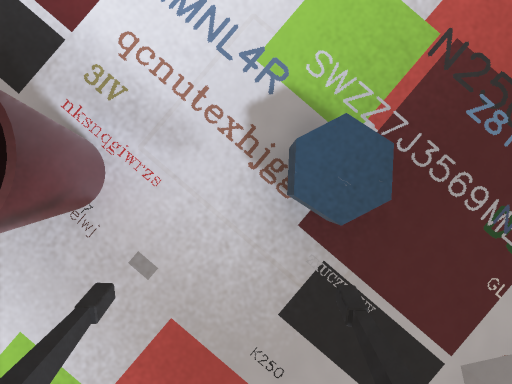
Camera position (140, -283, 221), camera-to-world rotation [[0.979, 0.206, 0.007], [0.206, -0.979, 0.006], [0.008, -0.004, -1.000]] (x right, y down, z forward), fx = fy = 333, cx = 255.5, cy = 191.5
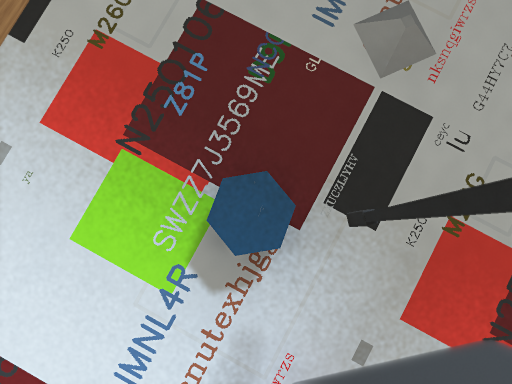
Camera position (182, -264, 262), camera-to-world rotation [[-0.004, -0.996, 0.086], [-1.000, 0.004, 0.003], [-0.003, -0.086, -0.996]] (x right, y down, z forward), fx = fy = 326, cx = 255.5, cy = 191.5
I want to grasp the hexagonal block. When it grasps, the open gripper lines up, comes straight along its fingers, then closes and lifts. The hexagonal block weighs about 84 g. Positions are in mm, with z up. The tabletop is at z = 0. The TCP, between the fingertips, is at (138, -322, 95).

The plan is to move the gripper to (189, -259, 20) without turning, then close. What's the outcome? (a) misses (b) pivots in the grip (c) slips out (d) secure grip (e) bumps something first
d

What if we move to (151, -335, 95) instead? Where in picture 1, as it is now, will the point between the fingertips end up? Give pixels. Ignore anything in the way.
(252, 334)

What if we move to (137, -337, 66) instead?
(223, 306)

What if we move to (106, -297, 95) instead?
(157, 211)

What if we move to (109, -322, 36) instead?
(183, 249)

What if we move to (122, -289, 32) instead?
(219, 196)

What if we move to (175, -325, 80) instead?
(313, 306)

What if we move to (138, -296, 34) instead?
(244, 214)
